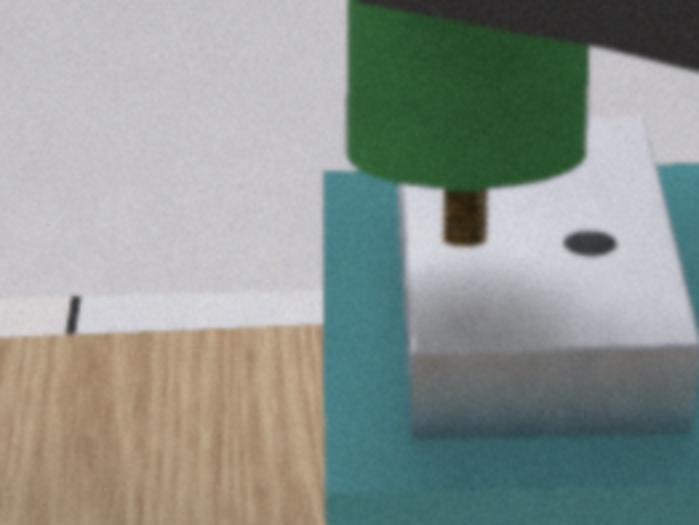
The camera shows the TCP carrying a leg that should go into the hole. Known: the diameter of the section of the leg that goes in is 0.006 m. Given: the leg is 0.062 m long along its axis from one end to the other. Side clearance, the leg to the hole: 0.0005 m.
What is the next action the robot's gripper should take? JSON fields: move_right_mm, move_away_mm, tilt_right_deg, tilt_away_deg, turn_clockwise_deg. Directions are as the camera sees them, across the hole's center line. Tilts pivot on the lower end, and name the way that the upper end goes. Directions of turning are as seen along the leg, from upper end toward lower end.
{"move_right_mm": 15.7, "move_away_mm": 10.5, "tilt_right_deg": 1, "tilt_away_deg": -9, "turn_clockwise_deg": 0}
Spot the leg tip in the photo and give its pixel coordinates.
[464, 240]
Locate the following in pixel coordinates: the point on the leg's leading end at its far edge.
[465, 232]
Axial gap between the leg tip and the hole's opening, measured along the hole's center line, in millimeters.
5.5 mm
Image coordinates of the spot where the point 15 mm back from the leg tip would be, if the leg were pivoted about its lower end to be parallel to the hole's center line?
[467, 120]
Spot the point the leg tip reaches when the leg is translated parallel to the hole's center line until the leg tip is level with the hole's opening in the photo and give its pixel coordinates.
[463, 281]
